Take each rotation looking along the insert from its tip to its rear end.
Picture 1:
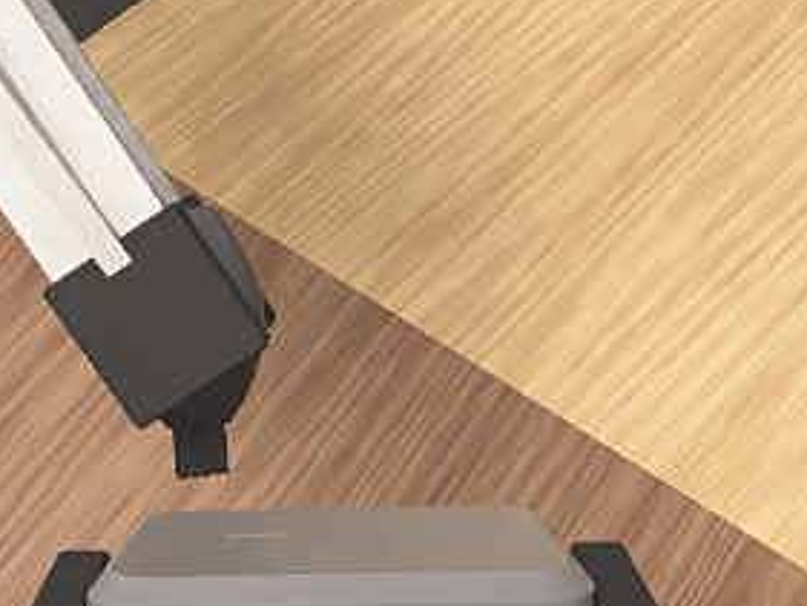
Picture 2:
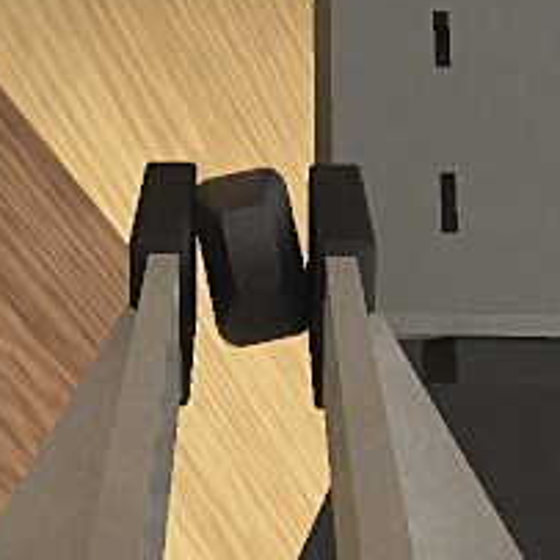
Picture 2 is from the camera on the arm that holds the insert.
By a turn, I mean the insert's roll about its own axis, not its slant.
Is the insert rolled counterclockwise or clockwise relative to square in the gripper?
Clockwise

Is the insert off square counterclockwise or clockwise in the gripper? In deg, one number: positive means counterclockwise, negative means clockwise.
-13
